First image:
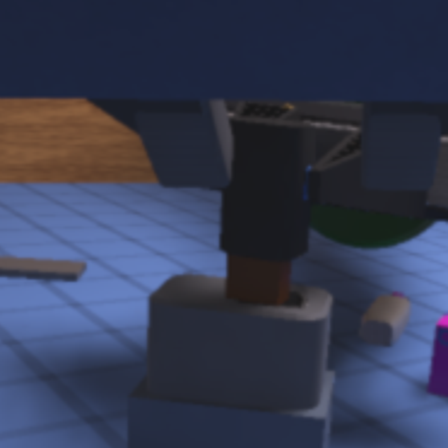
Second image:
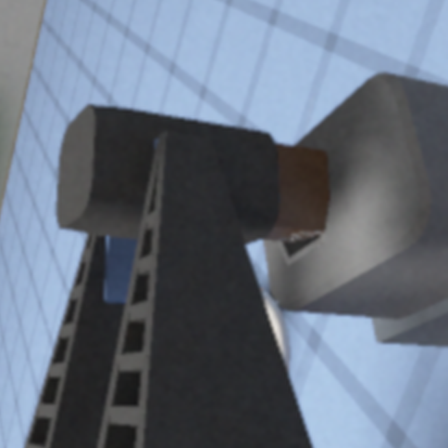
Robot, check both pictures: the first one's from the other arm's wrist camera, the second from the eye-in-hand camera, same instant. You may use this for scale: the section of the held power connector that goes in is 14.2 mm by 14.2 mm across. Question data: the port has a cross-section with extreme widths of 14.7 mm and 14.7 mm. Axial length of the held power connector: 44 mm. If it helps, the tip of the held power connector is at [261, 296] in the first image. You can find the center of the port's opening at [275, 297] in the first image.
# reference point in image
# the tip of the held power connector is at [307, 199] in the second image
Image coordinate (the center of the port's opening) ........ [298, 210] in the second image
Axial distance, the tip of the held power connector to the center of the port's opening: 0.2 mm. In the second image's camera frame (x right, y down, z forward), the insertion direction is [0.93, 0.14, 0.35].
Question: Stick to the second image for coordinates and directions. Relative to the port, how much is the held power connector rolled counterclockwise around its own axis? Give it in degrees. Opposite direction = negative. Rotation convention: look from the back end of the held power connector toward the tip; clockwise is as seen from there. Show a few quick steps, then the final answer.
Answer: Across its tip, its midline runs from [305, 161] to [309, 238]
Matched to the port, that would run from [301, 164] to [313, 235]
So it's rolled about 11° clockwise
So: -11
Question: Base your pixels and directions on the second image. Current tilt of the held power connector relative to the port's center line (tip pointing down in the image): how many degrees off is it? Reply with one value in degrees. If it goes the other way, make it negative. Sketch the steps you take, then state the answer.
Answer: Tip at [307, 199]
30 mm back along its center line: [153, 178]
If it were straight, that would be at [153, 178]
The difference has a component of 0.0 px up in the image
At about 6.03 px/mm, that's 0.0 / 6.03 = 0.0 mm
Its back end leans asin(0.0 / 30) = 0° that way
So: 0
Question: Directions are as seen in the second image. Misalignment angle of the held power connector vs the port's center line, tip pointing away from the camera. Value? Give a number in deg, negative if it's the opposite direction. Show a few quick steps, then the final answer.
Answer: If it were straight, the held power connector would be seen about 57° from end-on
It's seen about 57° from end-on
Its back end leans 57 - 57 = 0°
So: 0
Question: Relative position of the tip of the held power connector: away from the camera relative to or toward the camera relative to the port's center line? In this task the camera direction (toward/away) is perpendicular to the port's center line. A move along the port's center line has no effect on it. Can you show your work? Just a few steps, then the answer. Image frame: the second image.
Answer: The second image: tip at [307, 199], port at [298, 210]
The first image: tip at [261, 296], port at [275, 297]
Let g be the gap along the axis, d the offset away from the second image's camera, and s the offset downward in the second image
s ≈ -2.3 mm
In the second image it looks -1.4 mm out along the axis: 0.84 g + 0.54 d + 0.01 s = -1.4
In the first image it looks -3.6 mm across the axis (right is positive): 0.81 d + 0.58 s = -3.6
Solving: g = 0.2 mm, d = -2.8 mm
So: toward
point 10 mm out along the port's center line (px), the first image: [277, 259]
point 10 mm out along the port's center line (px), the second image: [249, 204]
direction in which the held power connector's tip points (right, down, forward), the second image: [0.93, 0.14, 0.35]
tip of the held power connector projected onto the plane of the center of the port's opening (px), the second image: [308, 199]
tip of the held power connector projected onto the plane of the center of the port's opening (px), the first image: [261, 296]
